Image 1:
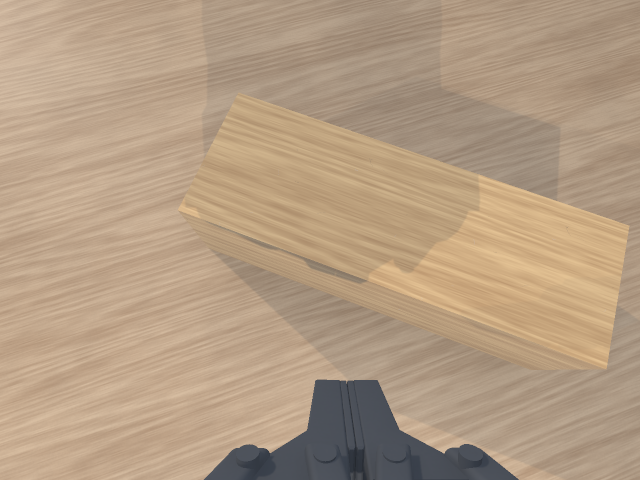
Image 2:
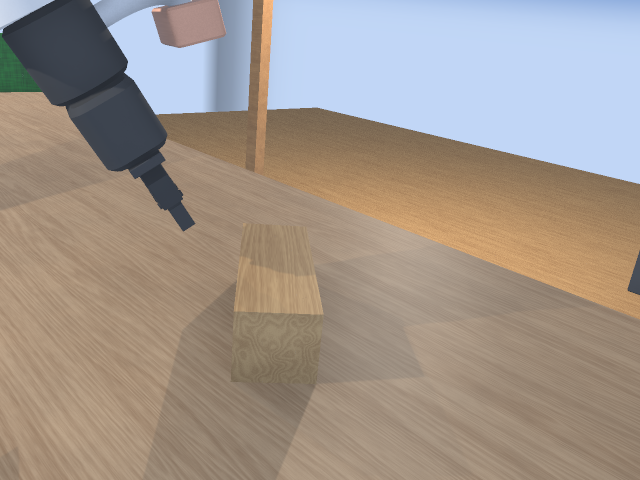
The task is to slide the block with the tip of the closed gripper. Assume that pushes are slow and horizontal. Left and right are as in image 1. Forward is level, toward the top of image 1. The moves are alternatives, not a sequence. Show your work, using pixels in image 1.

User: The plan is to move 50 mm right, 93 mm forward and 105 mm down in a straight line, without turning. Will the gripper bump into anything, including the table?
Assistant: Path of the gripper's tip: (346, 396) to (414, 214)
Height above the table: 75 mm to -29 mm
After 45 mm, a finger hits the block at (402, 296).
Answer: Yes

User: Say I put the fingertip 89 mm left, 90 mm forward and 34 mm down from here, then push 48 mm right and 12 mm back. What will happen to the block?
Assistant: Center of mass: (392, 238)
Path: (114, 155) to (233, 185)
The line of the push goes through the center of mass.
That leaves almost no lever to turn it.
Answer: It slides along with almost no turn.
